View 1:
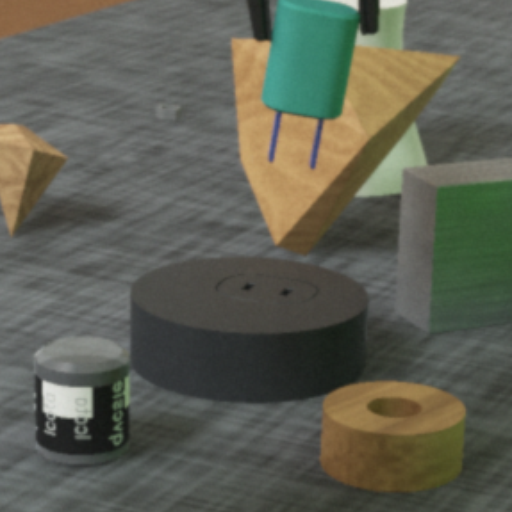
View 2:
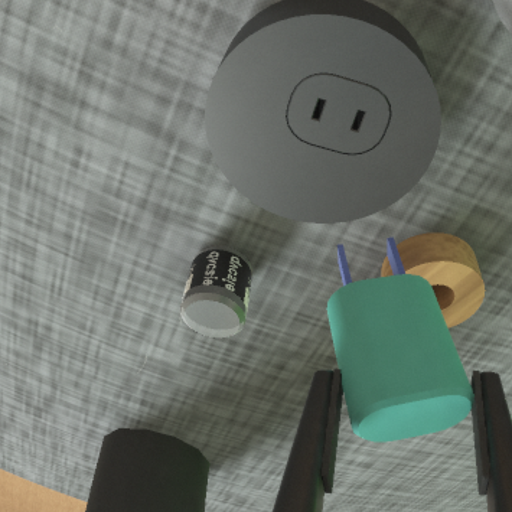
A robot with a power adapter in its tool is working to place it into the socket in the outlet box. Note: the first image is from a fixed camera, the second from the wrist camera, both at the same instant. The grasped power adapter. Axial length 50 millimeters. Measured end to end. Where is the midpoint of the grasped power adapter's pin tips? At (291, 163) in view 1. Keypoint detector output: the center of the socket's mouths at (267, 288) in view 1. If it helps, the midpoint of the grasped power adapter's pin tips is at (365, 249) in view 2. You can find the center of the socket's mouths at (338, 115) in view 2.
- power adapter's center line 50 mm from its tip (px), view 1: (319, 5)
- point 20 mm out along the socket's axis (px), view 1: (269, 229)
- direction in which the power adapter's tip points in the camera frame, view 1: [-0.23, 0.90, 0.36]
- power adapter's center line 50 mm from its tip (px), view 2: (415, 417)
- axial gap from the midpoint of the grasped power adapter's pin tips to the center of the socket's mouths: 0.046 m
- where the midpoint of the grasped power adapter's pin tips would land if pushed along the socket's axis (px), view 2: (358, 154)
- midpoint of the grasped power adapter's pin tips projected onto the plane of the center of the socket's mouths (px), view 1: (286, 304)
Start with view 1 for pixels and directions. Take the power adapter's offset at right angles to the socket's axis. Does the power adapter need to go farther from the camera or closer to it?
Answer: Farther from the camera, by 14 mm.
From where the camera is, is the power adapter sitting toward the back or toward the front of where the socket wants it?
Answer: front
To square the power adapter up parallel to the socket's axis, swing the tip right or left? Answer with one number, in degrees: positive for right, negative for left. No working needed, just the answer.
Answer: +8
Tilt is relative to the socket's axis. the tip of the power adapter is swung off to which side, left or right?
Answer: left
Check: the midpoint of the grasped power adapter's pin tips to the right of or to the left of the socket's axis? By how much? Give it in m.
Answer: right, 0.006 m
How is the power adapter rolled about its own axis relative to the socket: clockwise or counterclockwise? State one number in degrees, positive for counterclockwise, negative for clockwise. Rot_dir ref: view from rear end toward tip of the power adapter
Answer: +20
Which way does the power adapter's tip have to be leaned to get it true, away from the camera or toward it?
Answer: Toward
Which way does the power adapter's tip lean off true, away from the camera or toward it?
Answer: Away
